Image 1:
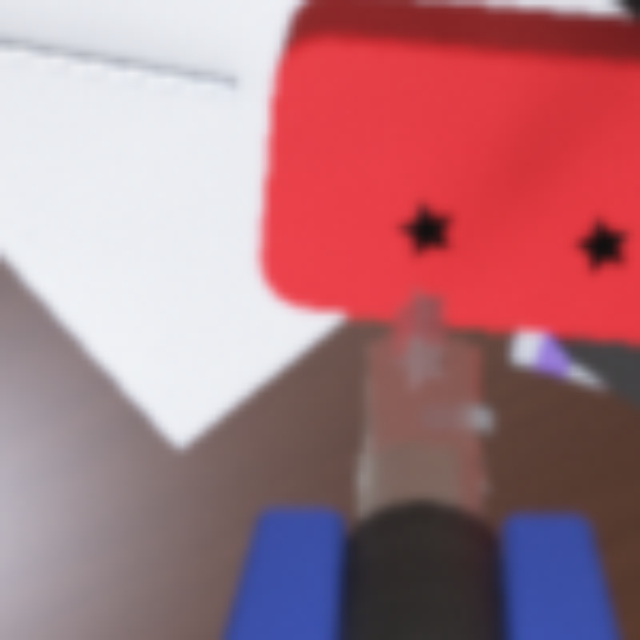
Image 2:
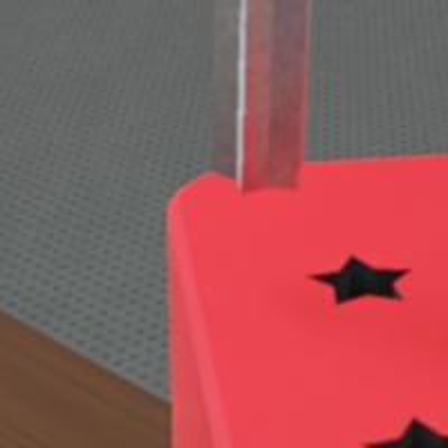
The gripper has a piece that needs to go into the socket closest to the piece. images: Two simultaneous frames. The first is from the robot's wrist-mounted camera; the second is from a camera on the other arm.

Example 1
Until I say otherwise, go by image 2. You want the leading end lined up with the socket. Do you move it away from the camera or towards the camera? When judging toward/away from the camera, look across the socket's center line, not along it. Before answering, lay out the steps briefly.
Image 2: leading end at [261, 177], socket at [361, 281]
Image 1: leading end at [422, 308], socket at [427, 230]
Let g be the gap along the axis, d the offset away from image 2's camera, and s the offset to the right in image 2
s ≈ -6.6 mm
In image 2 it looks 6.1 mm out along the axis: 0.89 g + 0.46 d + 0.02 s = 6.1
In image 1 it looks -0.7 mm across the axis (right is positive): -0.96 d + 0.28 s = -0.7
Solving: g = 7.6 mm, d = -1.2 mm
So: Away
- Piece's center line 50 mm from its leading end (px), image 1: [422, 501]
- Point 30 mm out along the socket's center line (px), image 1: [428, 326]
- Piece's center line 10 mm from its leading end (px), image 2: [266, 16]
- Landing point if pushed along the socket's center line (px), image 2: [259, 287]
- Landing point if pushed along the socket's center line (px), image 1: [422, 285]
